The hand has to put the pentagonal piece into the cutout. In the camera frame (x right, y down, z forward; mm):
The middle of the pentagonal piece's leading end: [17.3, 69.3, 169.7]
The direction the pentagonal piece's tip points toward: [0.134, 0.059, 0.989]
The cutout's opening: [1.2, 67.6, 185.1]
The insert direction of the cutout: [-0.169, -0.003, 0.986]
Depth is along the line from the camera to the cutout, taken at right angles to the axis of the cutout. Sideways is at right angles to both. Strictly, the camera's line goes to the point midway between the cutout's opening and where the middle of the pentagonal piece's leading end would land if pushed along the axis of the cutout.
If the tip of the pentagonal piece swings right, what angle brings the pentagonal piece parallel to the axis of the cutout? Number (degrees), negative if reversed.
-13.3
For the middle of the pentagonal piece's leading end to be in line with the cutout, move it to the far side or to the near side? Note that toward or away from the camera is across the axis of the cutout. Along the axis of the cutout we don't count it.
Near side
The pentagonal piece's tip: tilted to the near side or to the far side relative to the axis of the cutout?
Far side
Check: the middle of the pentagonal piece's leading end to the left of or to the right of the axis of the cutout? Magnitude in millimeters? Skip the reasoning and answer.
10.7 mm right
